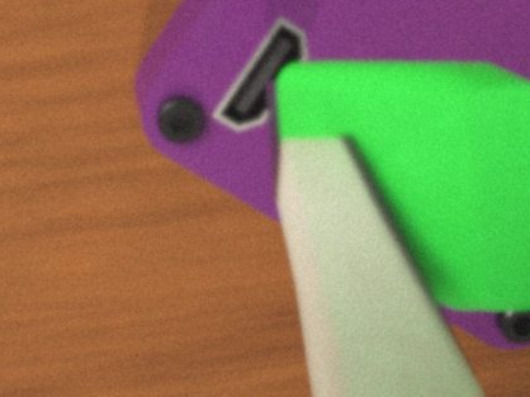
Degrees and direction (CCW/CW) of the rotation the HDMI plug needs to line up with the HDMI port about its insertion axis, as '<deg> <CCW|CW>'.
33 CW
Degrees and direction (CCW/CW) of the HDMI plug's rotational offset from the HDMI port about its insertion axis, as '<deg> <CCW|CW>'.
33 CCW
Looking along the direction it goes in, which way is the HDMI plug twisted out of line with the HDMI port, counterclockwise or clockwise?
It's twisted 33° counterclockwise out of line.
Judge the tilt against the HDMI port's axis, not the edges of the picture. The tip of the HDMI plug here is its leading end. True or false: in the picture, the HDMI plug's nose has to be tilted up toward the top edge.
True
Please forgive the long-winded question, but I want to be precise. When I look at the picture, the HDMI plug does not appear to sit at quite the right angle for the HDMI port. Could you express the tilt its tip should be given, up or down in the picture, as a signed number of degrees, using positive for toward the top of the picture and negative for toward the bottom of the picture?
+19°
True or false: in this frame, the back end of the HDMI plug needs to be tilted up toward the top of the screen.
False
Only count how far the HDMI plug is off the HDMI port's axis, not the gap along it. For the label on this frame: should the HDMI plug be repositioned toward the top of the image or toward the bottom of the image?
Top
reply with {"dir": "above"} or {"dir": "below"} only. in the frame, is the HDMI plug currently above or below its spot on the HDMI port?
{"dir": "below"}
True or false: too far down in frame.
True
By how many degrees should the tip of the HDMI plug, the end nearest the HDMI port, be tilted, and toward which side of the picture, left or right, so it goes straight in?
7° to the right
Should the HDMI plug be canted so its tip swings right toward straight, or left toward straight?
Right
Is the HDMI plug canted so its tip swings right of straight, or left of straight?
Left
